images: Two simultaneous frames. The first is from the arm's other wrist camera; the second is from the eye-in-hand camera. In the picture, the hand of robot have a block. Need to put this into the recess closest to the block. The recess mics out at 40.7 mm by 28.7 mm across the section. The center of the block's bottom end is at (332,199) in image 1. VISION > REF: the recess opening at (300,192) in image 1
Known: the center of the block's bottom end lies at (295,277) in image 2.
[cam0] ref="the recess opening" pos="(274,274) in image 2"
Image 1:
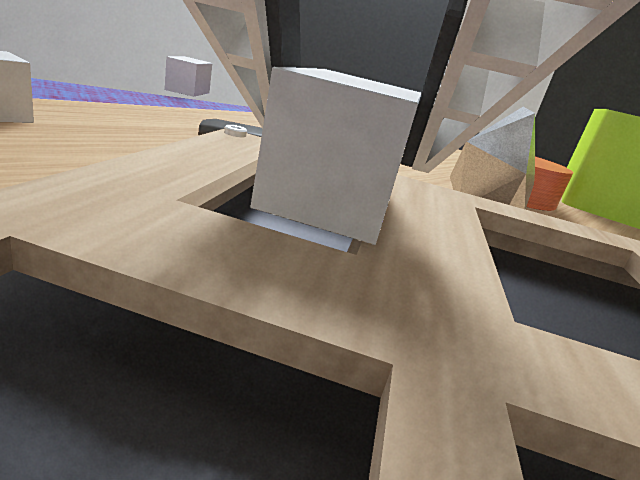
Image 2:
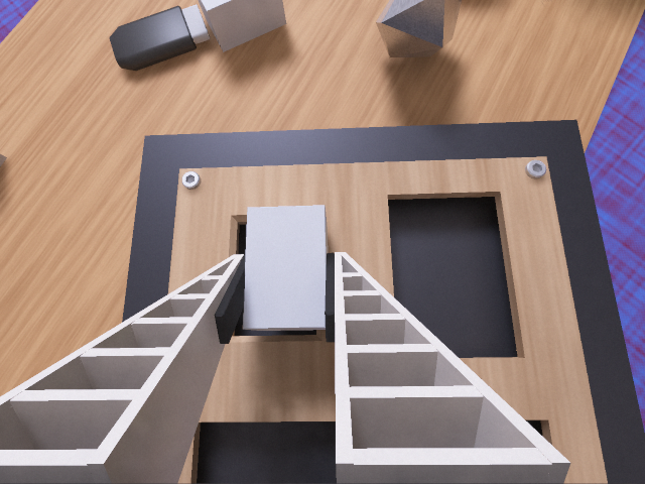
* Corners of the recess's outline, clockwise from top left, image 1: (192,200), (270,158), (374,187), (347,246)
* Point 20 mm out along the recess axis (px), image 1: (319,98)
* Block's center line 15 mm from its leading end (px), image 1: (349,128)
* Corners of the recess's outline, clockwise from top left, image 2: (235,220), (314,218), (316,334), (230,336)
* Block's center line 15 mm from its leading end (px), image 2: (289,270)
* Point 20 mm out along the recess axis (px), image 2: (262,263)
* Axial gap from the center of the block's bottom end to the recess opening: 1.1 mm
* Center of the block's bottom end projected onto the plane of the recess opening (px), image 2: (295,278)
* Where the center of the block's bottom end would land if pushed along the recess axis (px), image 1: (331,204)
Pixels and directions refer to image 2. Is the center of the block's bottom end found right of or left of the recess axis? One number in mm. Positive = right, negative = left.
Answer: 7.4
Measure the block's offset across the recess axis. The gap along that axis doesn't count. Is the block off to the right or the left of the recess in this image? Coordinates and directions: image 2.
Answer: The right
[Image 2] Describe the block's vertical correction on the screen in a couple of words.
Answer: Move it up
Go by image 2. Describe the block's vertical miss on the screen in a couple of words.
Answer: Too far down
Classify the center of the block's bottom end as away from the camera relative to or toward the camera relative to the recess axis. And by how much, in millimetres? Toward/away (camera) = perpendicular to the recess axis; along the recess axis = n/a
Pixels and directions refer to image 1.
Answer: 2.7 mm toward
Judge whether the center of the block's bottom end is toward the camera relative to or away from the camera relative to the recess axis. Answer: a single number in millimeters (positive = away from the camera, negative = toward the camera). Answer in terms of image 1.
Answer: -2.7
